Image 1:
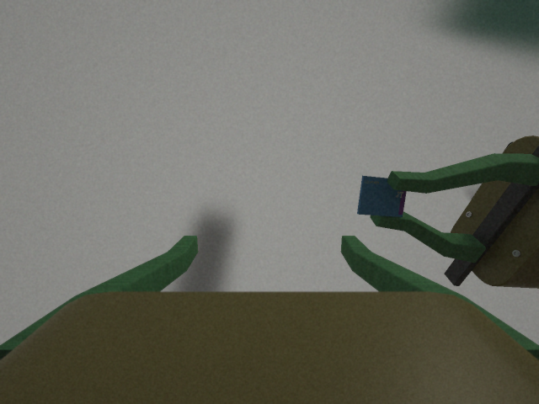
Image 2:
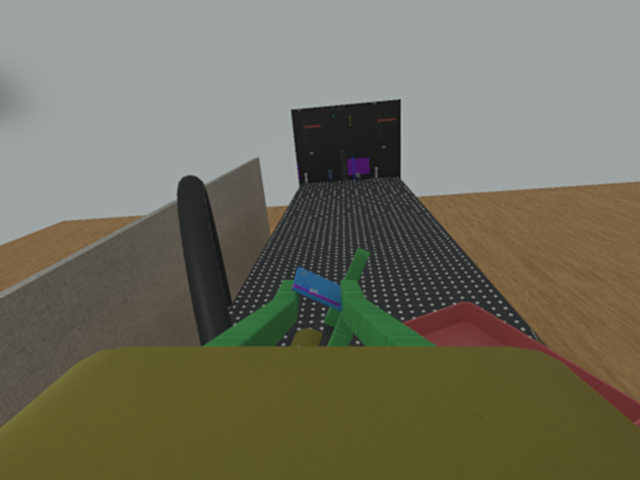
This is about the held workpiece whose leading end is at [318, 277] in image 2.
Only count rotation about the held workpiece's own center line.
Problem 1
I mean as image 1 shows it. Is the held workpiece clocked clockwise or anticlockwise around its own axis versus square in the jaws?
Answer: anticlockwise

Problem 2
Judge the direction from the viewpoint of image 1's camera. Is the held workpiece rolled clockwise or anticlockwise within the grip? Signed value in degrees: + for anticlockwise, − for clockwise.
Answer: 25

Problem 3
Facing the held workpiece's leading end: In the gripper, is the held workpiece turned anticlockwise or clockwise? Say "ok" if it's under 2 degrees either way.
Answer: anticlockwise

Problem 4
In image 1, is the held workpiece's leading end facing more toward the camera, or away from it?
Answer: toward
